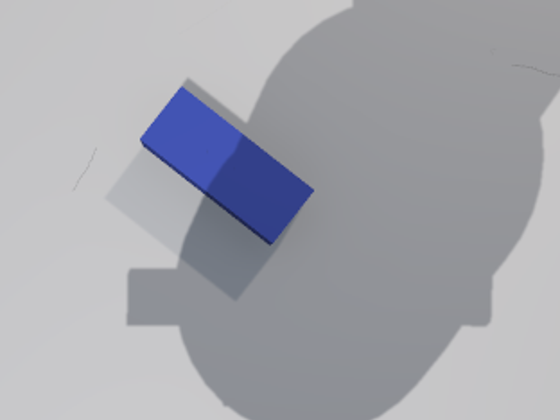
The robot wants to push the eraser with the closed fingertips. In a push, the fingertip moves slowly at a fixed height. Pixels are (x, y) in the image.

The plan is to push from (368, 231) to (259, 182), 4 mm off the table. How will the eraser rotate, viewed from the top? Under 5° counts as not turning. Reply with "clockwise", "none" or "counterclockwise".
none
